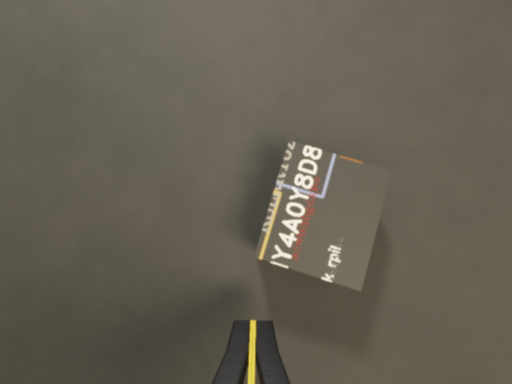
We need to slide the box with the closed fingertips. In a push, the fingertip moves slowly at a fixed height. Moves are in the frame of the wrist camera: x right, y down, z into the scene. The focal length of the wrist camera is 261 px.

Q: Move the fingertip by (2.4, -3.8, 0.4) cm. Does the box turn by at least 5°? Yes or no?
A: No

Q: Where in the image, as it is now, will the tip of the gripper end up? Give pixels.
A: (297, 251)

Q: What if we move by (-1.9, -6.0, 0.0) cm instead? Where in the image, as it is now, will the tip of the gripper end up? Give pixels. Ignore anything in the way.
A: (217, 211)

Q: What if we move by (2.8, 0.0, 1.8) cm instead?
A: (300, 310)
